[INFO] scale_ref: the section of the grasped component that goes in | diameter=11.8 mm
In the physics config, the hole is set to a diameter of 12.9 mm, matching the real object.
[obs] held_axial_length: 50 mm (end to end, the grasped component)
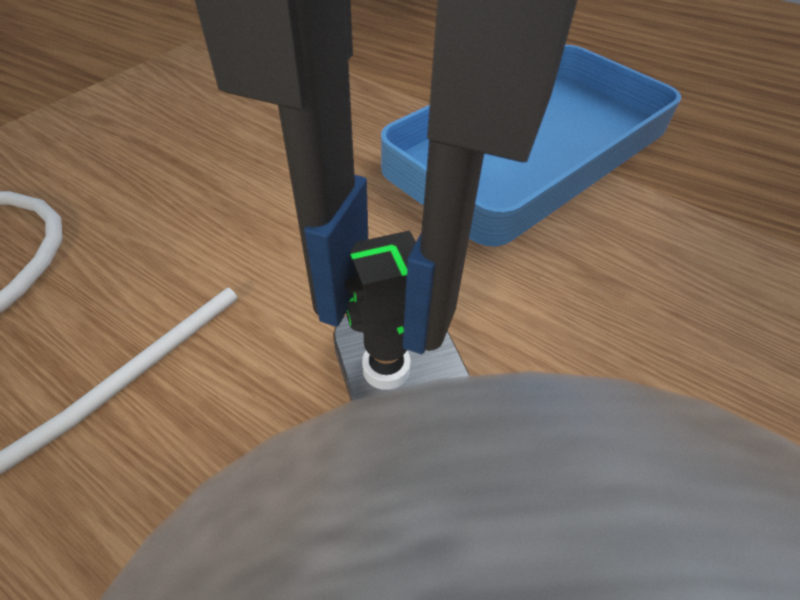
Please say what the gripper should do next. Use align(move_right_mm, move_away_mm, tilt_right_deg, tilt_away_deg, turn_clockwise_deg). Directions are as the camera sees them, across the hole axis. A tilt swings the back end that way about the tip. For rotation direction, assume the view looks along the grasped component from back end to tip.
align(0.0, 0.0, 0, 0, 0)
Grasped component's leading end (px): (386,352)
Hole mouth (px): (386,359)
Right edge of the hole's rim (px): (403,359)
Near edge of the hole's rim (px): (386,374)
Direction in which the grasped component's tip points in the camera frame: [-0.03, 0.62, 0.79]
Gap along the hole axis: 5.1 mm
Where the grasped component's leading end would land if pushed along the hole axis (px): (386,359)
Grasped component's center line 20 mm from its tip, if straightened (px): (386,318)
